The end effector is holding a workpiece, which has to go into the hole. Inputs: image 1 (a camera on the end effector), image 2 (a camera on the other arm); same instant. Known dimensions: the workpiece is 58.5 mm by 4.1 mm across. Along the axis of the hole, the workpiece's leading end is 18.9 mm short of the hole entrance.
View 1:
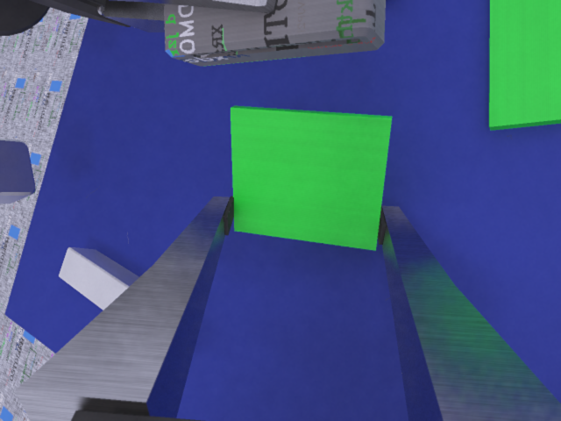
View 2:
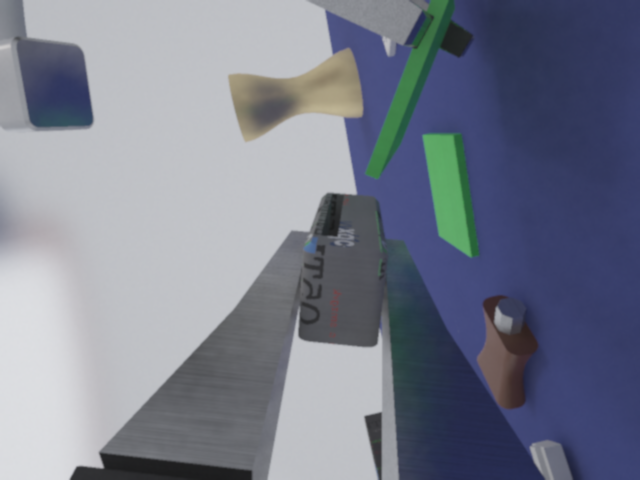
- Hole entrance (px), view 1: (271, 49)
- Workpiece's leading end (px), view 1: (308, 111)
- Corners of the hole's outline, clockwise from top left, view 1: (192, 55), (358, 38), (362, 42), (200, 58)
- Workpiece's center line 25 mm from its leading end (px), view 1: (305, 177)
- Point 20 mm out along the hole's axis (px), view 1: (271, 111)
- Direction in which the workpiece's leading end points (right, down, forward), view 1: [0.02, -0.91, -0.41]
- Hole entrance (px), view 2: (334, 211)
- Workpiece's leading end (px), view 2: (385, 157)
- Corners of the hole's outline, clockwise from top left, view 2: (332, 193), (344, 194), (337, 237), (320, 235)
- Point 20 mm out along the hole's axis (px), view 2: (339, 152)
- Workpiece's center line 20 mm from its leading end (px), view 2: (407, 100)
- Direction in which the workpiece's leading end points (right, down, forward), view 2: [-0.31, 0.85, 0.42]
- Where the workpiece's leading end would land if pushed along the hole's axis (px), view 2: (379, 210)
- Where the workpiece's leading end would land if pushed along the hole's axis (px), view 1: (309, 57)
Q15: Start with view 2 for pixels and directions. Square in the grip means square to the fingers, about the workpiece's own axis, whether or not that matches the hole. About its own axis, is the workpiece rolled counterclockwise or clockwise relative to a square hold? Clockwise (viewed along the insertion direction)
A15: Counterclockwise
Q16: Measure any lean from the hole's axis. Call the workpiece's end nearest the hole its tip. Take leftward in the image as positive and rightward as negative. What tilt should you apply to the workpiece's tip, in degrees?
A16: -15°
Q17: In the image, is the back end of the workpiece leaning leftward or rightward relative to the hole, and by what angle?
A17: Rightward, 15°
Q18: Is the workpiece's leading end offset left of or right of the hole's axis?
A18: Right
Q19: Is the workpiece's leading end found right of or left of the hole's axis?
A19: Right
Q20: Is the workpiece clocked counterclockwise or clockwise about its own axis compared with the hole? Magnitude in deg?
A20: 10° clockwise
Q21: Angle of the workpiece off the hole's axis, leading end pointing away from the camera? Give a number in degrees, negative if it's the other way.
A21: 7
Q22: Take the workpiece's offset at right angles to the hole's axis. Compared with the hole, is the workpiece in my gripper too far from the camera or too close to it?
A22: It's too far from the camera.
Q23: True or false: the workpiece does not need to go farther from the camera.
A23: True
